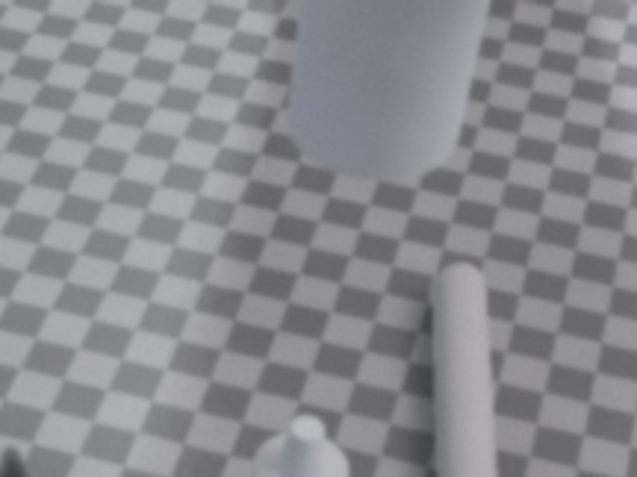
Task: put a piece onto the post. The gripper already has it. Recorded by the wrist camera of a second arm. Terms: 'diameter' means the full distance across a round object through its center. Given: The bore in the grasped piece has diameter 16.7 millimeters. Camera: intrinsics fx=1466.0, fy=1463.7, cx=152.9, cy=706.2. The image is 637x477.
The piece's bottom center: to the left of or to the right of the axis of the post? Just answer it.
right

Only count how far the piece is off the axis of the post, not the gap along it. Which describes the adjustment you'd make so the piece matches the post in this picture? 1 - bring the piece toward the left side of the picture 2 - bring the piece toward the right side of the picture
1

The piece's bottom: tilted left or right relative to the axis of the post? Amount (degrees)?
0 degrees
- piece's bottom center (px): [371, 128]
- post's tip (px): [307, 427]
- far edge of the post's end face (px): [309, 416]
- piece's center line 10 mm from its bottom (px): [385, 48]
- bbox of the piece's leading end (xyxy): [286, 78, 456, 182]
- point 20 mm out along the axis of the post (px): [325, 320]
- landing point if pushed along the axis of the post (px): [318, 427]
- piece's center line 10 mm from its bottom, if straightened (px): [385, 48]
